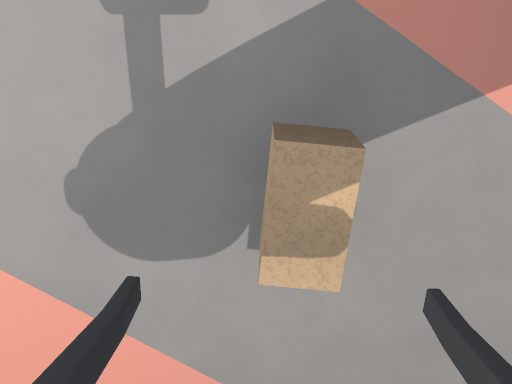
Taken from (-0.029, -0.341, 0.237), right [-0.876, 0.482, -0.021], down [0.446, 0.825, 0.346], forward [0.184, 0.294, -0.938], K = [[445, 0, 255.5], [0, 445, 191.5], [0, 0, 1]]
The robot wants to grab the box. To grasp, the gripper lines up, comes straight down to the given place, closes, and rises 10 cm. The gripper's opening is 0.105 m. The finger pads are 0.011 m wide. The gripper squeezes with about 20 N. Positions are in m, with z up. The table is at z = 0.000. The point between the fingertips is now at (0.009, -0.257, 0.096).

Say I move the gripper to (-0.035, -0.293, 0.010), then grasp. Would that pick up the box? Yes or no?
No
